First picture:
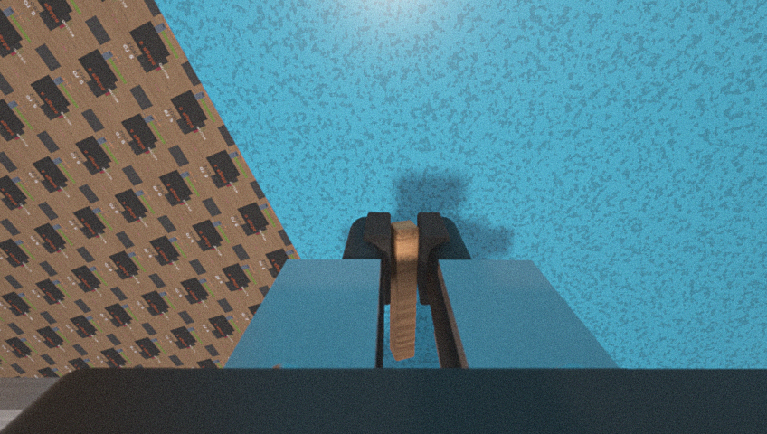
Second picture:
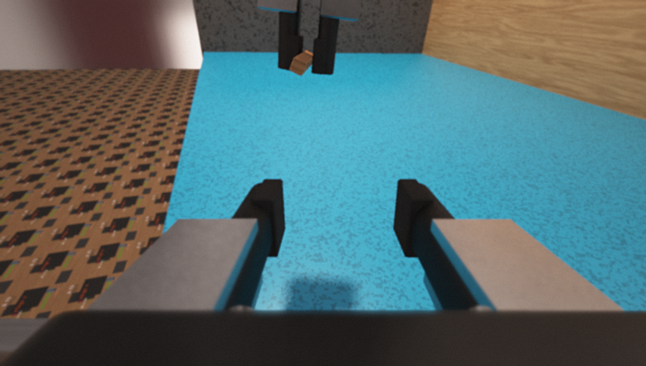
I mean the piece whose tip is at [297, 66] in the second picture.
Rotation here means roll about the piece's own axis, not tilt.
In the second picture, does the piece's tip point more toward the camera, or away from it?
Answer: Toward
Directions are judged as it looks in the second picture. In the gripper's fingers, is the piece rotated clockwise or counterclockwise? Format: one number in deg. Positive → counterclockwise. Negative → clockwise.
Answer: -19
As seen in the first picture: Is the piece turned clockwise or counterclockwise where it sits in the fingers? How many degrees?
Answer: Counterclockwise, 19°
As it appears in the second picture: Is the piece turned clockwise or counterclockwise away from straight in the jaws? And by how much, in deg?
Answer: Clockwise, 19°
